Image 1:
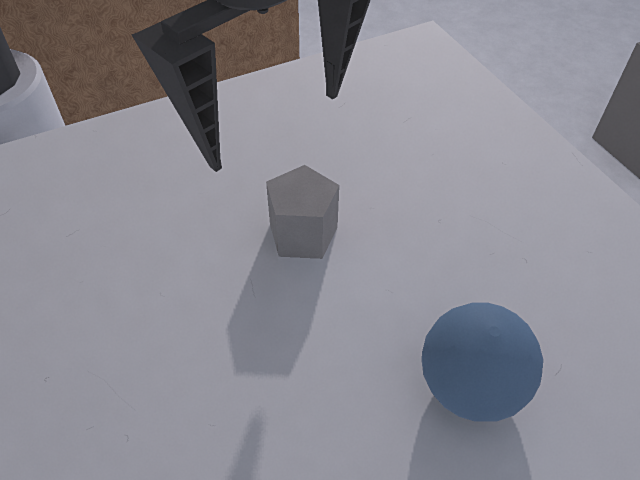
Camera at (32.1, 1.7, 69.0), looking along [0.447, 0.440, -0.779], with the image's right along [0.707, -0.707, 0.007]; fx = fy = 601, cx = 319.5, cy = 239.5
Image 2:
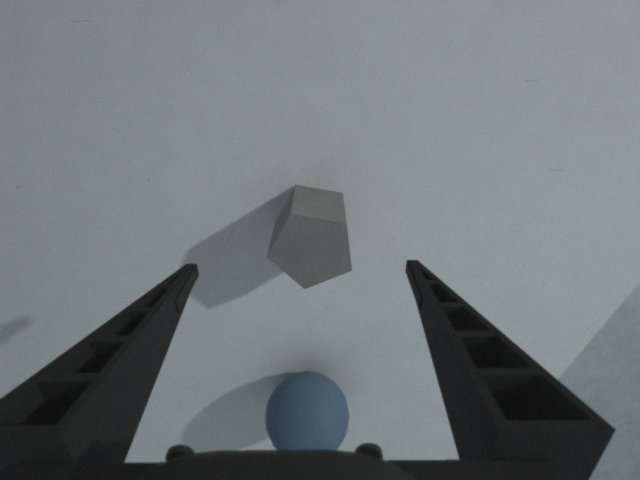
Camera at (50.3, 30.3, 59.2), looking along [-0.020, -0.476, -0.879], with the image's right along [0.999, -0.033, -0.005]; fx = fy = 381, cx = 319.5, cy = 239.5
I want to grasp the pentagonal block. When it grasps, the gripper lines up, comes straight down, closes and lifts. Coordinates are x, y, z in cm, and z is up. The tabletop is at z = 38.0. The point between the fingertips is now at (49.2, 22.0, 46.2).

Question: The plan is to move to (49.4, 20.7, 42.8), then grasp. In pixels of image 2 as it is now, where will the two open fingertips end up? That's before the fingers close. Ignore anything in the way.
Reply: (226, 254) and (394, 251)

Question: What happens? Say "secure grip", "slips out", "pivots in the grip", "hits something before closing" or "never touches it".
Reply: never touches it
